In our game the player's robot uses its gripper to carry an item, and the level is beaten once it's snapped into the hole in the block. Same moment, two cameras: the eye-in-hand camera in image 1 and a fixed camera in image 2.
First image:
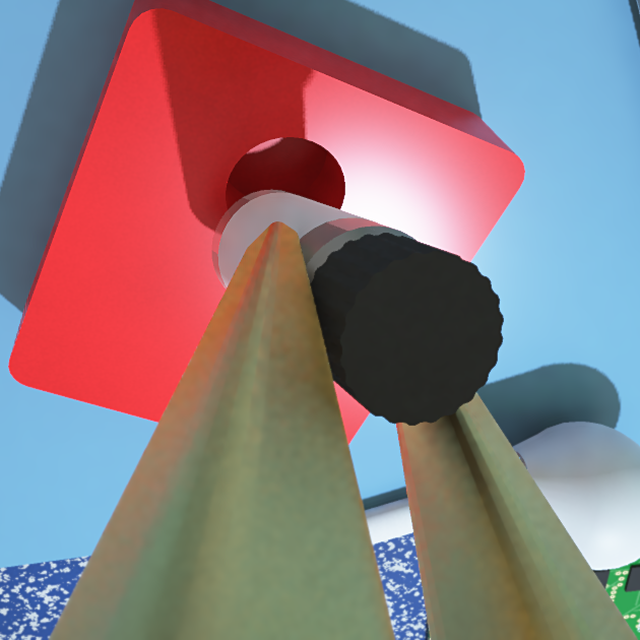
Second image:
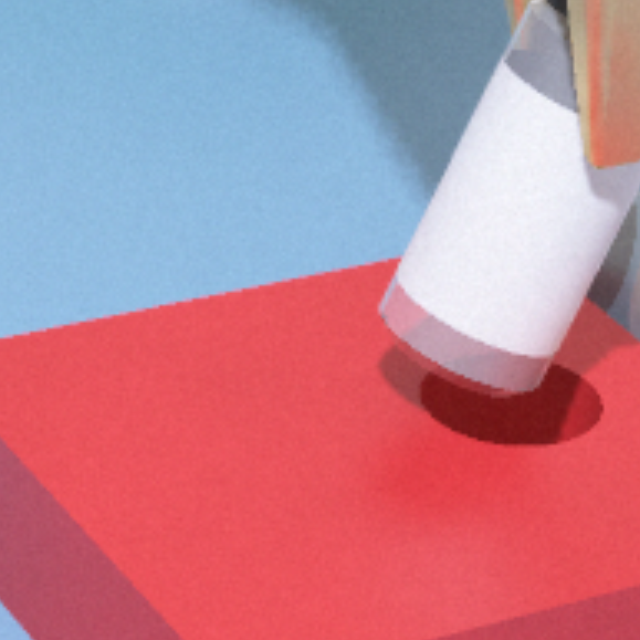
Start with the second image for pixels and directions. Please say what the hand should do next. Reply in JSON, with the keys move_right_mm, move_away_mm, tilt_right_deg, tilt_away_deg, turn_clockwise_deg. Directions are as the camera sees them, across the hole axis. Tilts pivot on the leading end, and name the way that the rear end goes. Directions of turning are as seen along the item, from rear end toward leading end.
{"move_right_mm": 7.4, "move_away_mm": 3.8, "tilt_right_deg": -20, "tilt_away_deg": -10, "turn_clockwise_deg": 0}
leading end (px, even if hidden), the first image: (265, 246)
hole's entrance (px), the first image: (285, 193)
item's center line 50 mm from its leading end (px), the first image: (393, 322)
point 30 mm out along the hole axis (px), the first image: (311, 280)
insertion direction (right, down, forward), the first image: [-0.06, -0.50, 0.86]
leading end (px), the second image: (453, 357)
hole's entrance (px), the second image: (511, 399)
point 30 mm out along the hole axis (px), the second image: (535, 177)
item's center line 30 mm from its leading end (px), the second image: (562, 139)
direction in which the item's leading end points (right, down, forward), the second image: [-0.43, 0.87, 0.24]
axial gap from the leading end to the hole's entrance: 6.9 mm
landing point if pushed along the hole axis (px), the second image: (448, 408)
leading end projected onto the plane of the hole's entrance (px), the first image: (261, 228)
